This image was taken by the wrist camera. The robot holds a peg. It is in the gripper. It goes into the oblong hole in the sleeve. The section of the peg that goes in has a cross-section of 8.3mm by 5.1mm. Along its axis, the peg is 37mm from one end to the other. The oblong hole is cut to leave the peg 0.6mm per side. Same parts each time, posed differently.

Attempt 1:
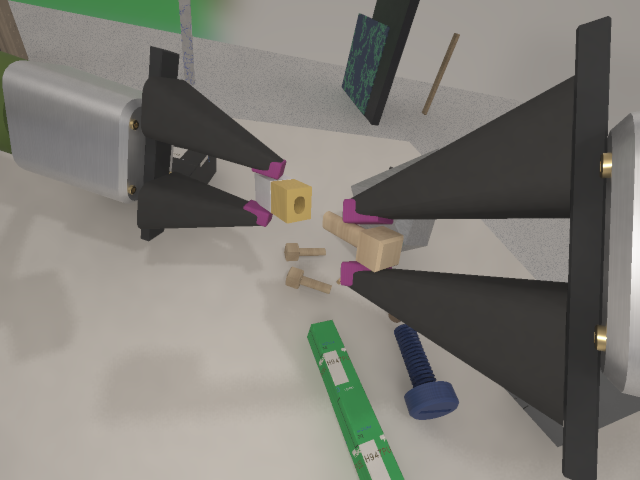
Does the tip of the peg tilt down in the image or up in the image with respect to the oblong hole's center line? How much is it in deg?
0 degrees

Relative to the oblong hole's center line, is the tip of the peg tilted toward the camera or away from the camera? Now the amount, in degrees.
0 degrees

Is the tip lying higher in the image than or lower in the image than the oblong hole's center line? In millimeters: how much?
0.2 mm higher

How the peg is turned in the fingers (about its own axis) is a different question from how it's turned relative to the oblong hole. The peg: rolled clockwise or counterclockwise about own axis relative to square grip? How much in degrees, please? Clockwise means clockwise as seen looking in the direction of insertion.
13 degrees counterclockwise

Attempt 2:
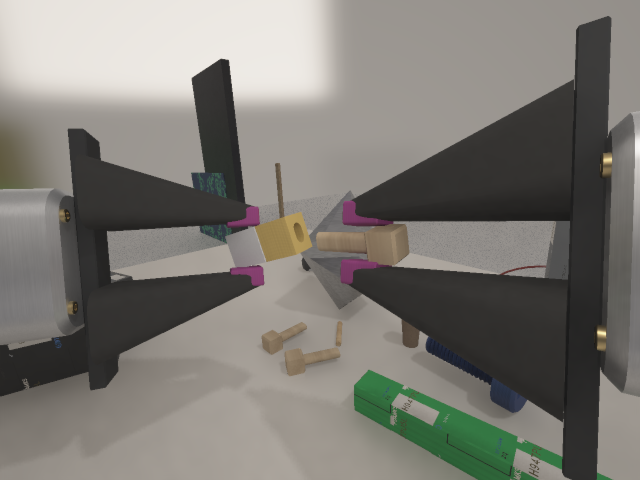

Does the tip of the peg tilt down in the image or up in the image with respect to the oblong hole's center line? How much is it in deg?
12 degrees up

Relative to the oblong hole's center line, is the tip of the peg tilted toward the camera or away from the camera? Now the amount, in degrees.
11 degrees away

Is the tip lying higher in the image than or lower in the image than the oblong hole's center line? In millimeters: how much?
6.2 mm lower

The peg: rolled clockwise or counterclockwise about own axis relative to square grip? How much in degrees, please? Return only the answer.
18 degrees counterclockwise

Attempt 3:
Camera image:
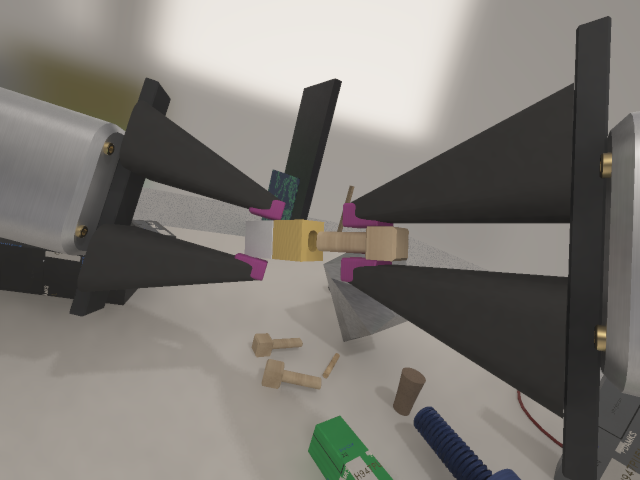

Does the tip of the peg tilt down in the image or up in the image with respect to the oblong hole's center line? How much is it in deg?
0 degrees

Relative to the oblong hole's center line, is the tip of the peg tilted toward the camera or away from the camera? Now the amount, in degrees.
0 degrees

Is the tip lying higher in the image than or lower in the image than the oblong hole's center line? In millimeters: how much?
0.0 mm

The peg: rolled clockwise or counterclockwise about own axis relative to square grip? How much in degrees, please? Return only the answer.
0 degrees

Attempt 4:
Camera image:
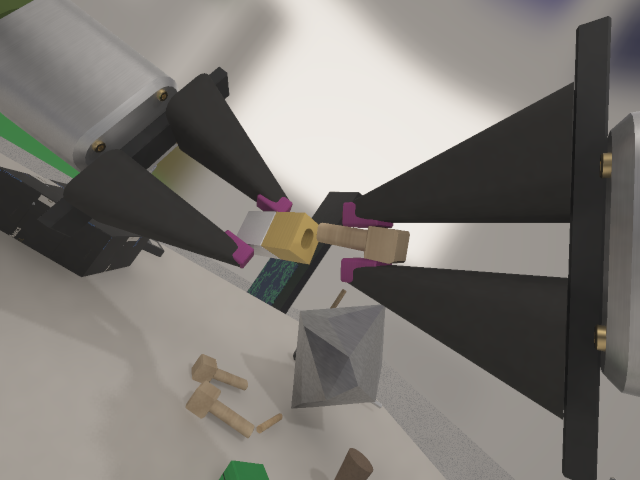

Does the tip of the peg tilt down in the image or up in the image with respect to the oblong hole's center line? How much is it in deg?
4 degrees up

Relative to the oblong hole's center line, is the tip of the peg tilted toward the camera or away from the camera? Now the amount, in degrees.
0 degrees

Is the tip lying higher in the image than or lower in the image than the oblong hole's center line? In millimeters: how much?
3.3 mm higher

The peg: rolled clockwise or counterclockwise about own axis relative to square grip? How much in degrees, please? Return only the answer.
0 degrees

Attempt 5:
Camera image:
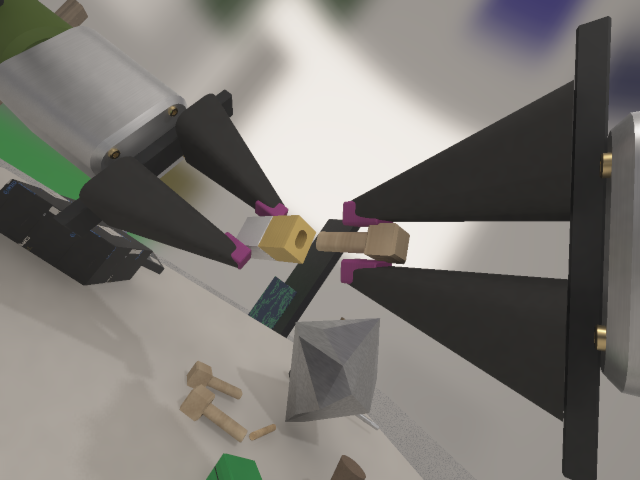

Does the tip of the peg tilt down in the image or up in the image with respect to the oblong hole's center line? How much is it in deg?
0 degrees

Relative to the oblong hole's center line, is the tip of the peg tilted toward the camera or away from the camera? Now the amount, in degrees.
0 degrees

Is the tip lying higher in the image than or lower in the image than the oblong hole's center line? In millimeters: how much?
0.5 mm lower

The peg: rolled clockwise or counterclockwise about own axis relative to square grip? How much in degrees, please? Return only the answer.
16 degrees clockwise

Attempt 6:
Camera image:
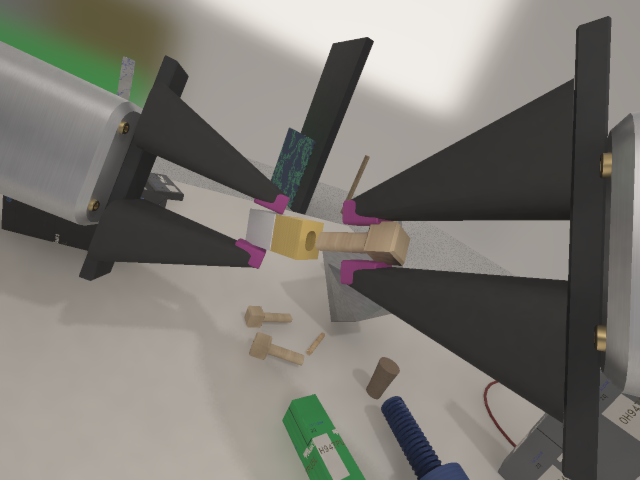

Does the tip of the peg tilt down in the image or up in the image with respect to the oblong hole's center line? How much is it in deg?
10 degrees down

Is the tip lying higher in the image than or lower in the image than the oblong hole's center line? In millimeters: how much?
1.0 mm higher

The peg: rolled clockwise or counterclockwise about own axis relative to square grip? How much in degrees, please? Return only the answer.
26 degrees clockwise

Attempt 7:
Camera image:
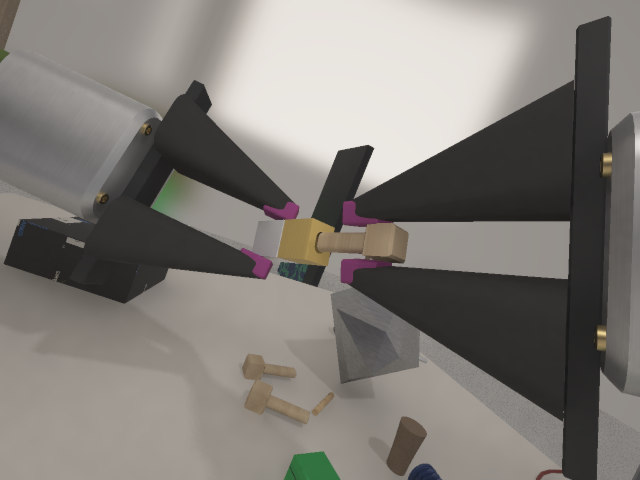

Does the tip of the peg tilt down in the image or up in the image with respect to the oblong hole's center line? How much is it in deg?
0 degrees

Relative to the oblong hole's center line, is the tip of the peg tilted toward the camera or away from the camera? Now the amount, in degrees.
0 degrees

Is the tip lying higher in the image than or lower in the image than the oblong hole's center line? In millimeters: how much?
0.2 mm higher

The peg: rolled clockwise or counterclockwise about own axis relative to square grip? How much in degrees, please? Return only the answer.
13 degrees clockwise

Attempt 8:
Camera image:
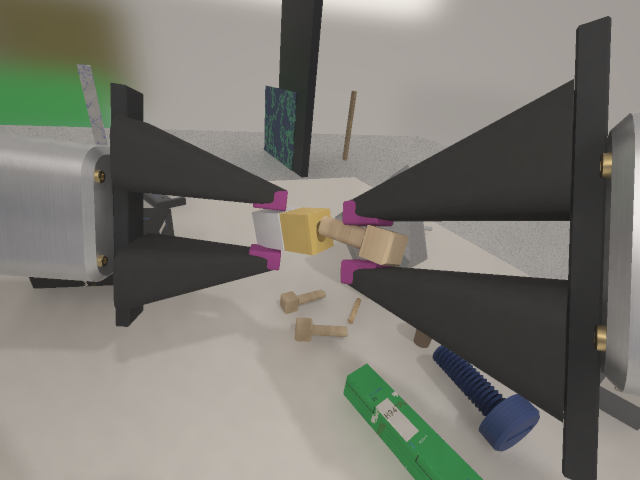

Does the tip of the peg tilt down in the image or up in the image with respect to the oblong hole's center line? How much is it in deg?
10 degrees up

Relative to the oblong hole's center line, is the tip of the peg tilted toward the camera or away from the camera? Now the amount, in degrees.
4 degrees away

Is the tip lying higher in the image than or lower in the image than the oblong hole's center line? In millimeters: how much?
2.7 mm higher

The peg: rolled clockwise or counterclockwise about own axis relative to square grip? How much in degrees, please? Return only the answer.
5 degrees clockwise
